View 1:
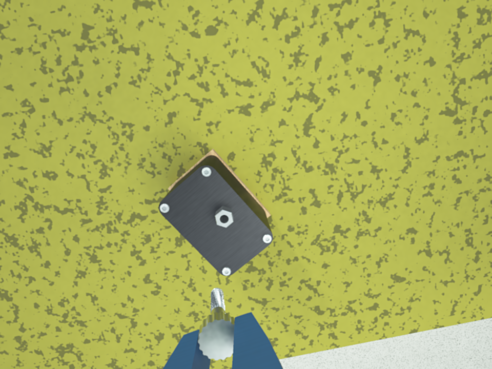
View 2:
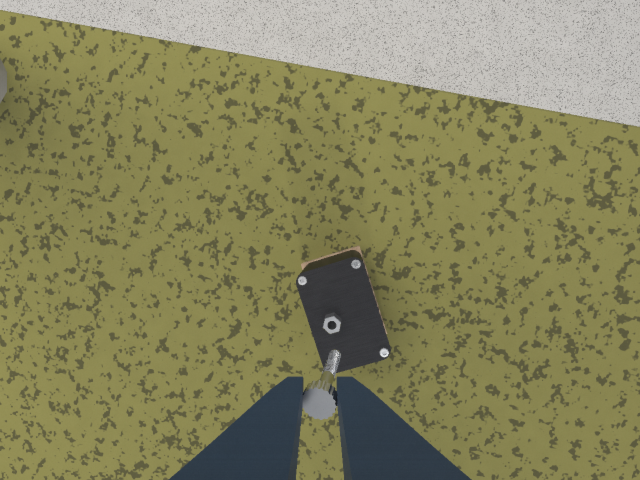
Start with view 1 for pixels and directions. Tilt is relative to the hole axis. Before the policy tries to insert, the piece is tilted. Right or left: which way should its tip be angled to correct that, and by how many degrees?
Right, 3 degrees

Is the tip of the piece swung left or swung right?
It's swung left.

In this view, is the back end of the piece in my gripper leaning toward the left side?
No

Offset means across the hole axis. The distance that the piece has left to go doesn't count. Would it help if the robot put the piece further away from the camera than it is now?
No

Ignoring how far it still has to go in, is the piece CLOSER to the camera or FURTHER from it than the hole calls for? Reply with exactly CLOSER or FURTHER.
FURTHER

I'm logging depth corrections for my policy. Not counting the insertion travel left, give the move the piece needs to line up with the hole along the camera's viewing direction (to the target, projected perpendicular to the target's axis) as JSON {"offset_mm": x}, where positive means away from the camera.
{"offset_mm": -10}

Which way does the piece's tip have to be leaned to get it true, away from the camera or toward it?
Toward
